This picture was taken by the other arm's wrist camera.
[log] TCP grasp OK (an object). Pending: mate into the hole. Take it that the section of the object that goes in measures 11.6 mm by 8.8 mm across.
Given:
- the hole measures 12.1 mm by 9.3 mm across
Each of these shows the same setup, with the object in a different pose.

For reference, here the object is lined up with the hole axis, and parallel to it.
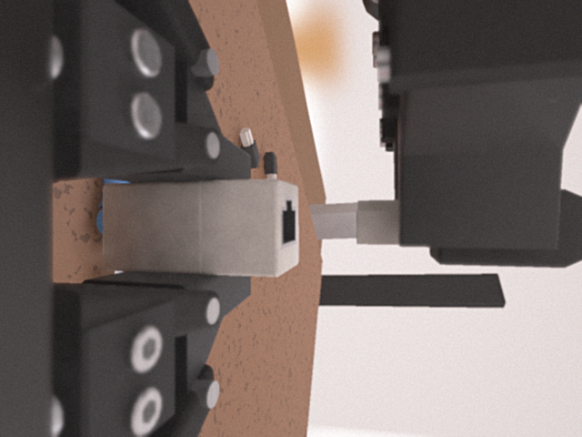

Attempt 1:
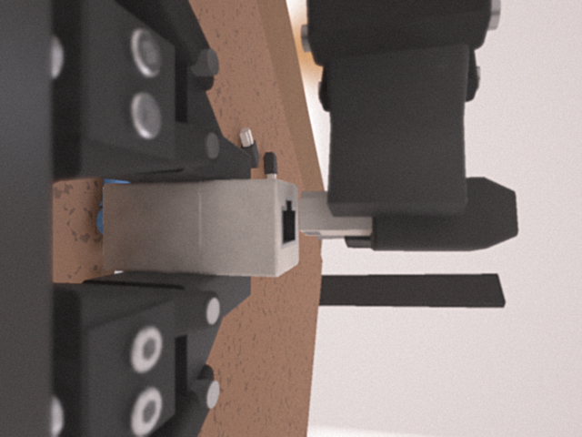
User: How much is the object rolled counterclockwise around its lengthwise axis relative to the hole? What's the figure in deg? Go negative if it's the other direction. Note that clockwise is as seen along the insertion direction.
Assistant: -8.8
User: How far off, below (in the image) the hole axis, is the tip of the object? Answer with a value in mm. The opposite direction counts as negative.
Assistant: -2
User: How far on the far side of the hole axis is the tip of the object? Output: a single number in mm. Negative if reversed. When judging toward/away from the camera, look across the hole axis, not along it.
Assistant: 1

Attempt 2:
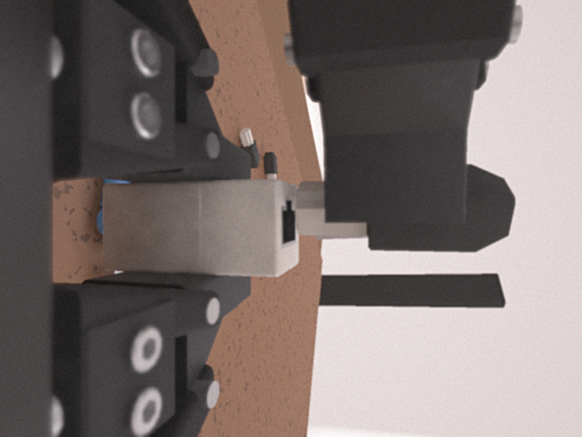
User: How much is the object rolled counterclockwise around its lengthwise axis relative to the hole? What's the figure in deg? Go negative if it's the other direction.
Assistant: 31.1
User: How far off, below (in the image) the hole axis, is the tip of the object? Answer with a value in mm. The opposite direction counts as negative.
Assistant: -4
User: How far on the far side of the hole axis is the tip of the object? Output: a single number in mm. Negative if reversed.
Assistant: 2

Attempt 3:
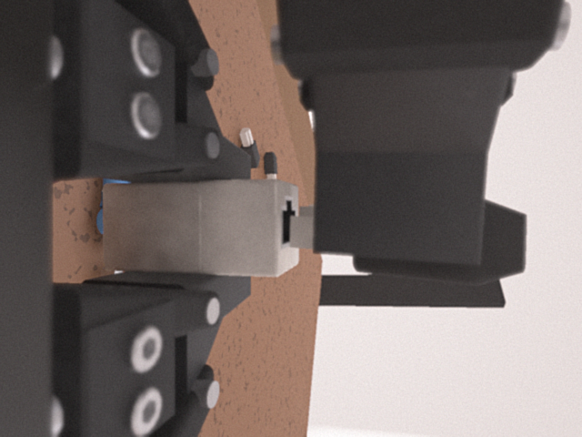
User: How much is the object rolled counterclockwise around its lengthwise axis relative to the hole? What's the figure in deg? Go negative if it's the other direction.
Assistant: -2.0
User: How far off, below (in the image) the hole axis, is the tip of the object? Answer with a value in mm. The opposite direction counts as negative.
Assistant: 1
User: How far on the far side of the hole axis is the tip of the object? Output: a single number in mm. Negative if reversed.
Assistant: 1

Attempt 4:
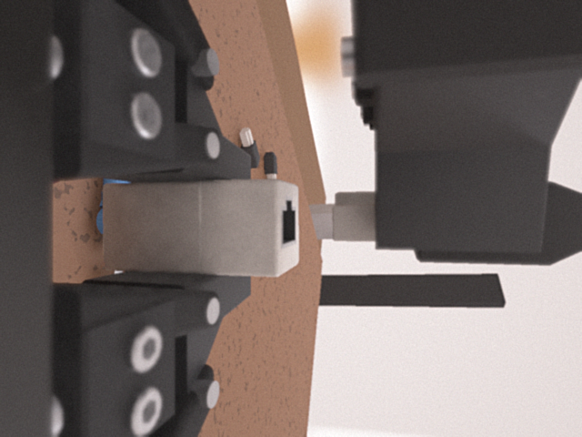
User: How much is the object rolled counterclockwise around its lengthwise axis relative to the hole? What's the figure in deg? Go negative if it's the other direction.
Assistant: 6.1
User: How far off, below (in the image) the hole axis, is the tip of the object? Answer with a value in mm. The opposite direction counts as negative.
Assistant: -1
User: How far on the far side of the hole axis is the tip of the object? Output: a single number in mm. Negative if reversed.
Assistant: -5

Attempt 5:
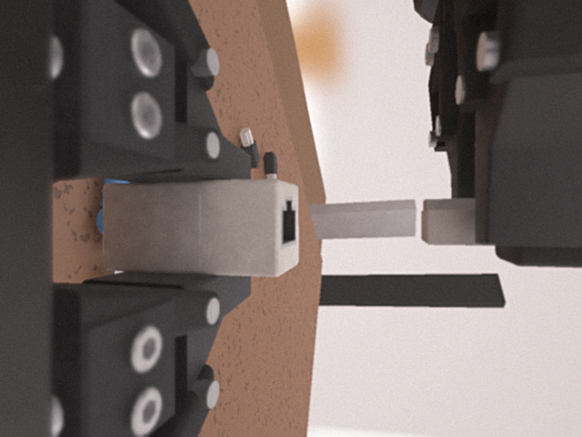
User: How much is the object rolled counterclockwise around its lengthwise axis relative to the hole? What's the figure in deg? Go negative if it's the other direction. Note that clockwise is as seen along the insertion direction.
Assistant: 0.0
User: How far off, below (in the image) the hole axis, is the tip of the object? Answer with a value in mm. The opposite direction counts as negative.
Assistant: 0
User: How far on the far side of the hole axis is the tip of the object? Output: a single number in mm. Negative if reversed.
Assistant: 0
